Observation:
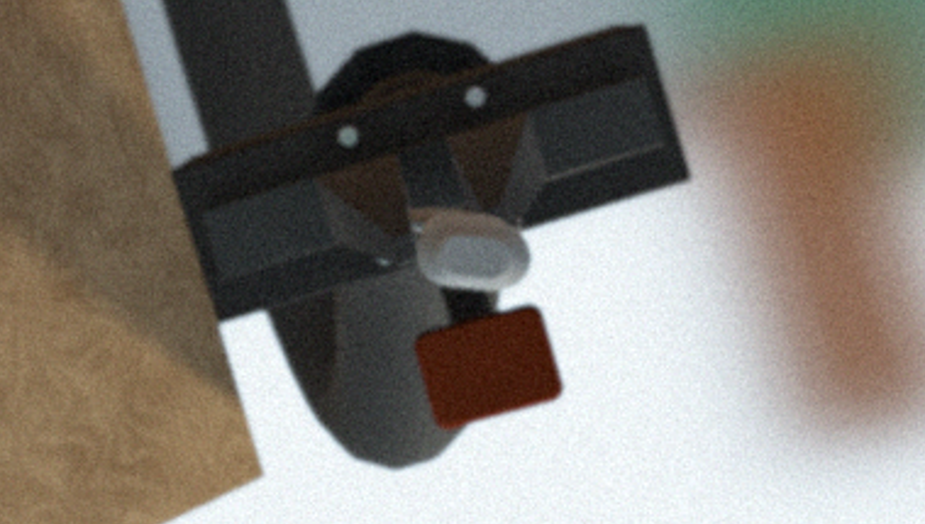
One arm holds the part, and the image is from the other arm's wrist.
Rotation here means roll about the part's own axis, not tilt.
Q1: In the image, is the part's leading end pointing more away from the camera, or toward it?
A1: Toward
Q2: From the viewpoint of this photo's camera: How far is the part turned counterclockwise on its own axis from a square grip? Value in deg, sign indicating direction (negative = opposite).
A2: -23
